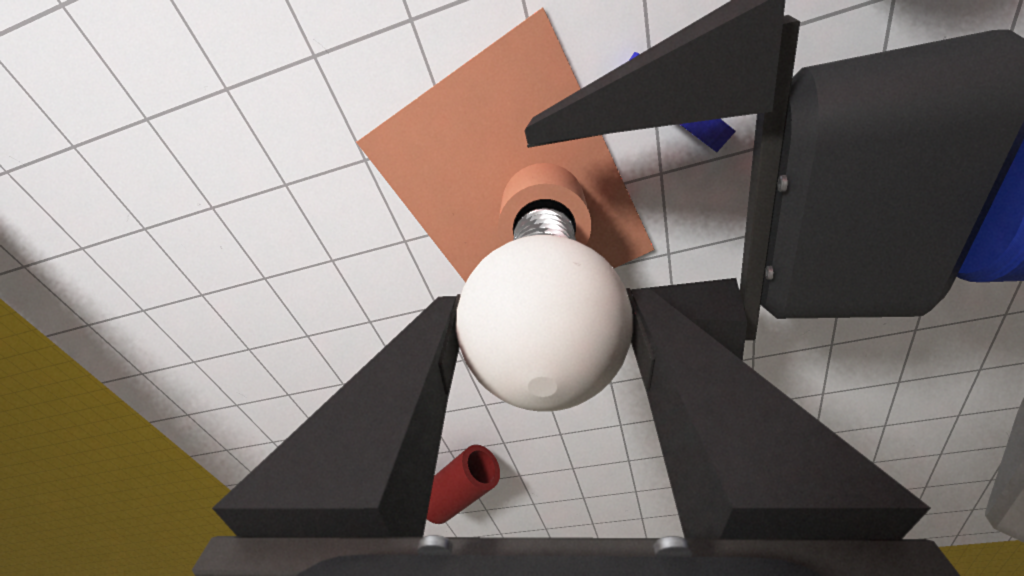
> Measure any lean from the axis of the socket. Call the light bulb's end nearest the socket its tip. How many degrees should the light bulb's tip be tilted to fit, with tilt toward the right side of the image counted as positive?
-1.8°

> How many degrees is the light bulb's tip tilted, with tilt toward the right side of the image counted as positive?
1.8°

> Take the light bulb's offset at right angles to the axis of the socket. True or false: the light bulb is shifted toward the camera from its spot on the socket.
False

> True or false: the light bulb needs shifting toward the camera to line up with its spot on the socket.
True

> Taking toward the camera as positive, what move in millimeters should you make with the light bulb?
1.2 mm
